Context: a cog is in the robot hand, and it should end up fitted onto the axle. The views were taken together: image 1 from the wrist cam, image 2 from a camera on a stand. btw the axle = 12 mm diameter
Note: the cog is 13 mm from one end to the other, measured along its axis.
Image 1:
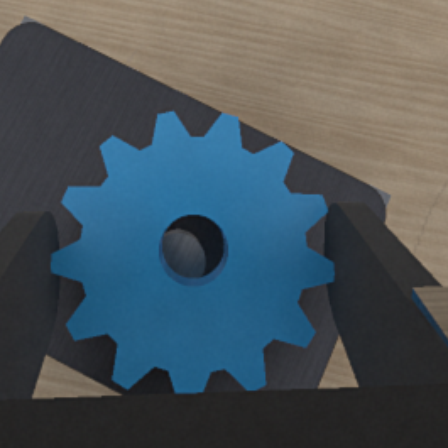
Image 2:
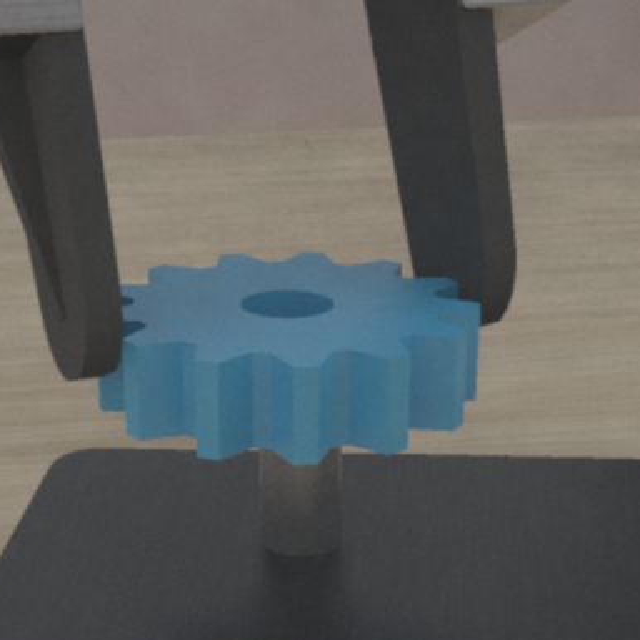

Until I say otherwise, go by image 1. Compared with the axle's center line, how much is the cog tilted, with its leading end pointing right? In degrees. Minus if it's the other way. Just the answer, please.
+1
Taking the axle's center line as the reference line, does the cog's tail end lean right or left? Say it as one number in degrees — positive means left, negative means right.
+1
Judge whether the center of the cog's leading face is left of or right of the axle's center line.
Right
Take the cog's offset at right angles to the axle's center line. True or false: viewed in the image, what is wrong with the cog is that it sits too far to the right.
True
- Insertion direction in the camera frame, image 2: [0.01, 0.90, 0.43]
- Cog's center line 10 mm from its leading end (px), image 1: (193, 249)
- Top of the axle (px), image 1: (177, 262)
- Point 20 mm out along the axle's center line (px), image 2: (297, 270)
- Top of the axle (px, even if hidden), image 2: (300, 404)
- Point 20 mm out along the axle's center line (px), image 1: (177, 272)
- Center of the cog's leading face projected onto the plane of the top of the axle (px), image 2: (287, 416)
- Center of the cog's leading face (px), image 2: (287, 393)
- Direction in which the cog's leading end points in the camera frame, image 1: [-0.01, 0.21, 0.98]
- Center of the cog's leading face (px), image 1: (193, 245)
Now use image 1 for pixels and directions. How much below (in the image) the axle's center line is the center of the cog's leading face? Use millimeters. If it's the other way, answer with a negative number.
-3.6
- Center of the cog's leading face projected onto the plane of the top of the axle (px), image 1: (192, 244)
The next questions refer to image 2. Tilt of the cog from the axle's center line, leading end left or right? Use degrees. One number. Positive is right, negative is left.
-1
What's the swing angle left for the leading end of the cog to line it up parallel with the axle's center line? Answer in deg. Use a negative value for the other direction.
-1
